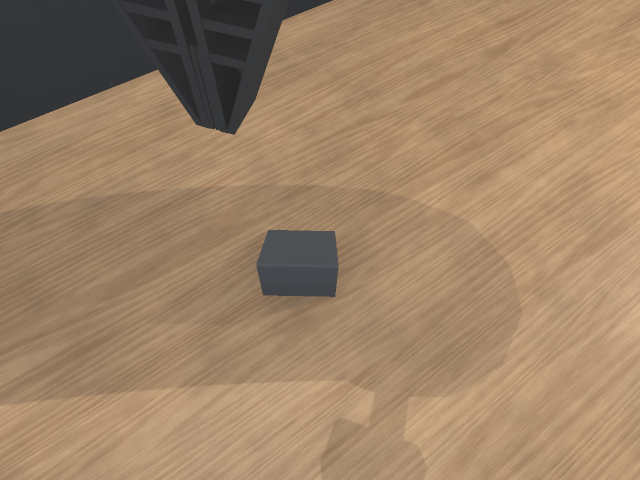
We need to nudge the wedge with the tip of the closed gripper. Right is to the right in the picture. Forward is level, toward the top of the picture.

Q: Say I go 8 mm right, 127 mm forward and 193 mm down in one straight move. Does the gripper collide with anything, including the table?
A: No.
